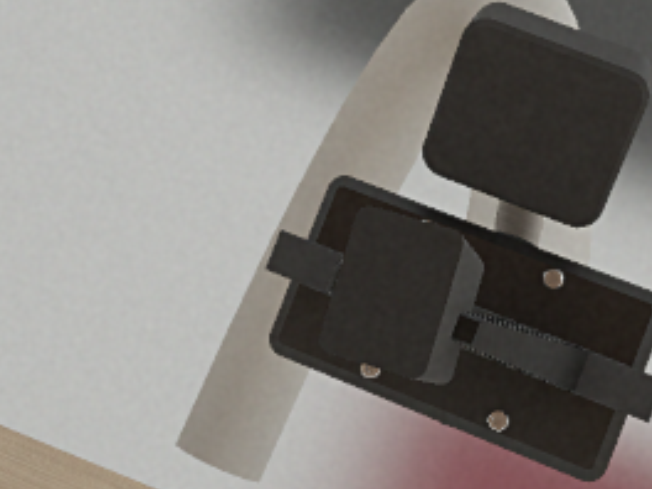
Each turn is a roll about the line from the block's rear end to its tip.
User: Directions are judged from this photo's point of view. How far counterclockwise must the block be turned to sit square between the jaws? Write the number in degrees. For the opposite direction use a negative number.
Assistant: -5
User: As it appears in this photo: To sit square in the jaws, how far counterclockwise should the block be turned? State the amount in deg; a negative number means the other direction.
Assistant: -5
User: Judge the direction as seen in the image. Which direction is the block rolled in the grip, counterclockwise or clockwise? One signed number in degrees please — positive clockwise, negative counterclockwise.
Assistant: -5
